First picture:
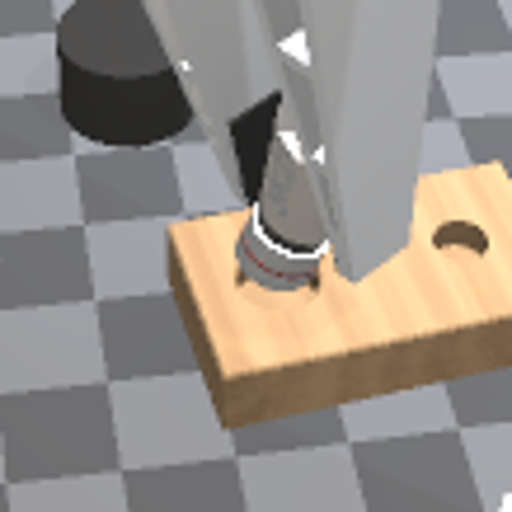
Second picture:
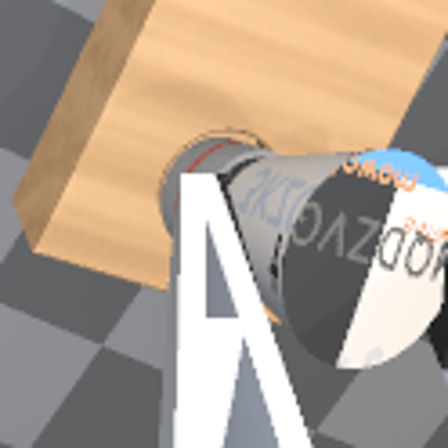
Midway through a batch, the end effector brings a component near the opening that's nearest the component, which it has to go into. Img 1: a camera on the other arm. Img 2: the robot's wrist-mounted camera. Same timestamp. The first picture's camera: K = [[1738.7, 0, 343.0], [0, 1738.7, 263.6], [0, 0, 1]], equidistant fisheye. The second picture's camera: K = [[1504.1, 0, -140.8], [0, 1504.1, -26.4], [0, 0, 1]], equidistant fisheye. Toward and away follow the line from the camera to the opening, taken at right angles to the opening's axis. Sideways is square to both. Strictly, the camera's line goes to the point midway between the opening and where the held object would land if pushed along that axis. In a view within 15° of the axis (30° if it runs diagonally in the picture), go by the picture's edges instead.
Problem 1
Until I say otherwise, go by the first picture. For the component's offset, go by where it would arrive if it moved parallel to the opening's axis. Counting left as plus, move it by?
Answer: -1.0 mm
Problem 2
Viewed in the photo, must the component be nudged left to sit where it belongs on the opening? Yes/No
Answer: No
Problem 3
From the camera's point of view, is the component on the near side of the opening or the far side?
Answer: The far side.
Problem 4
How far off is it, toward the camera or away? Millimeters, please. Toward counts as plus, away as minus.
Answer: -1.6 mm
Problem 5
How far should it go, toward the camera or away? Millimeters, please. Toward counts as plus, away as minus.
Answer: +1.6 mm
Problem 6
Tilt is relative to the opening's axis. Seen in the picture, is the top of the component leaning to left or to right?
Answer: right
